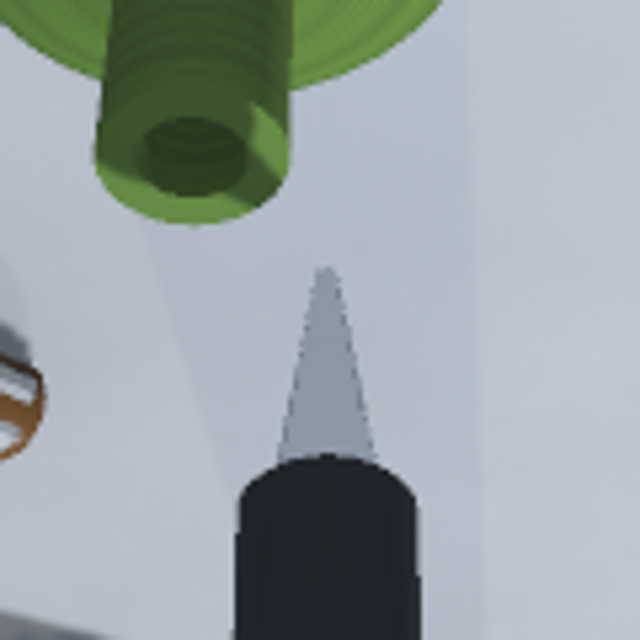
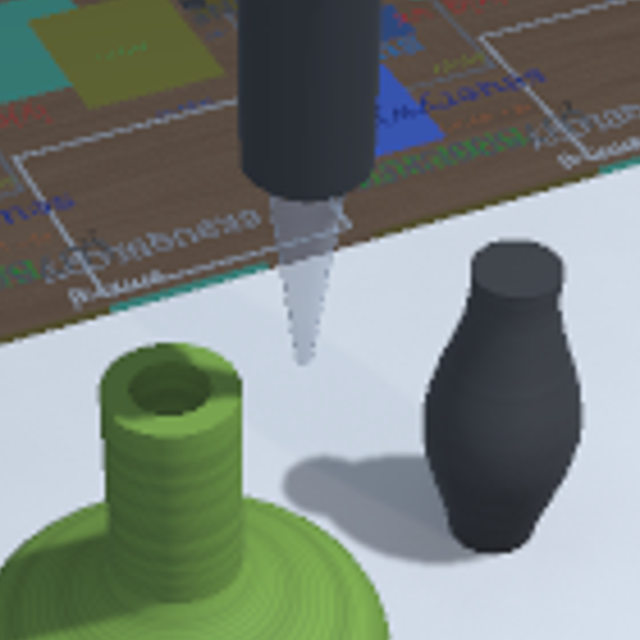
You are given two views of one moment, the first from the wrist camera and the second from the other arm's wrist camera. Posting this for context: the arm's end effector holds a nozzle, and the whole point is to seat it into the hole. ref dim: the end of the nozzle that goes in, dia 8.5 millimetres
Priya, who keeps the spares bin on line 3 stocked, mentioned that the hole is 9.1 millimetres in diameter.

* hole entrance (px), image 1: [191, 158]
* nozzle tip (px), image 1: [326, 274]
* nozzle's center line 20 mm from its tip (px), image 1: [327, 457]
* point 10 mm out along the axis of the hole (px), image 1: [186, 241]
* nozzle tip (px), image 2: [303, 359]
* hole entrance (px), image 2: [170, 388]
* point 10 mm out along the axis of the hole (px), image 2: [167, 315]
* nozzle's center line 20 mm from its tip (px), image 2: [306, 203]
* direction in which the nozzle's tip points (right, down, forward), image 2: [-0.01, 0.64, 0.77]
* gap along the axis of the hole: 4.3 mm
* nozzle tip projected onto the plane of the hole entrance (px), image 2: [303, 391]
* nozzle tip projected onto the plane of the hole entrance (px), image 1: [326, 239]

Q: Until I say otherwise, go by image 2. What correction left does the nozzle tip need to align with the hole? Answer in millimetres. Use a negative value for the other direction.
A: +14.5

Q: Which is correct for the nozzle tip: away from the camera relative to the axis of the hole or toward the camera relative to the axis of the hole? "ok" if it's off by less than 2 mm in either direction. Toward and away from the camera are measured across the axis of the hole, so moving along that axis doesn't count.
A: ok

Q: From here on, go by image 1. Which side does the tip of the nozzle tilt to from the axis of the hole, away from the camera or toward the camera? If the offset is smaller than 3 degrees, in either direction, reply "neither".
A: neither
